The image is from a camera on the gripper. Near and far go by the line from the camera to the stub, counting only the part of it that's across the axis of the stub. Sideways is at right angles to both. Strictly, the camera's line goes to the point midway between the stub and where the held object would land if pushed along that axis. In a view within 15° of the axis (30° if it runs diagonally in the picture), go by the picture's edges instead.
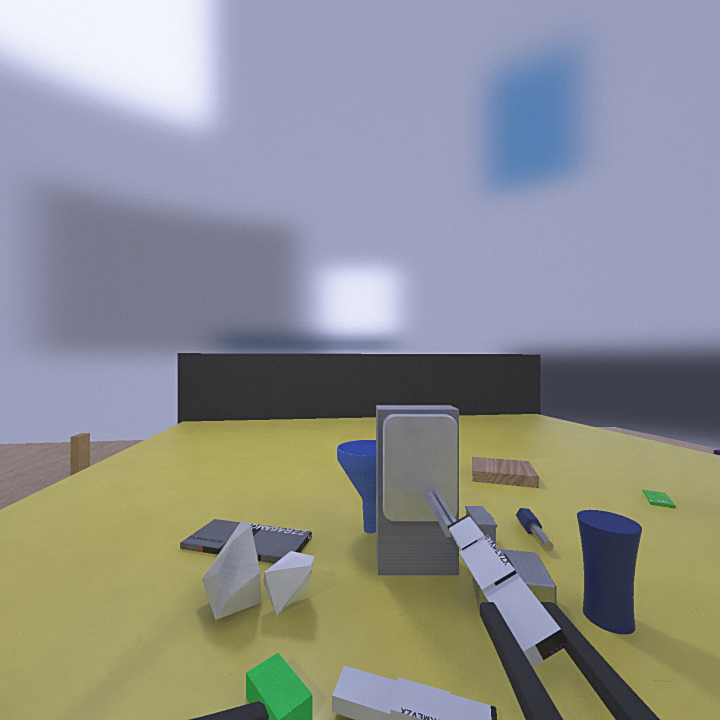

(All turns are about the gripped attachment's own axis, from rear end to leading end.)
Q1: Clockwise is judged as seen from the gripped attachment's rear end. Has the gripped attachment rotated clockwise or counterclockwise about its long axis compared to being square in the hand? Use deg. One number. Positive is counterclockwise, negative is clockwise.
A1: +29
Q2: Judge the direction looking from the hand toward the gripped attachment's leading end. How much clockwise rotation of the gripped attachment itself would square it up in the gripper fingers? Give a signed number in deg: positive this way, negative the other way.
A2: +29
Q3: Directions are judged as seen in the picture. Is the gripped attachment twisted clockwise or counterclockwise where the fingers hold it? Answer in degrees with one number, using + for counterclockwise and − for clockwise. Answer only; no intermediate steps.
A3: +29
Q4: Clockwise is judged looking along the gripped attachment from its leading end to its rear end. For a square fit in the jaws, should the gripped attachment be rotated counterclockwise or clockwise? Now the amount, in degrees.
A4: Counterclockwise, 29°
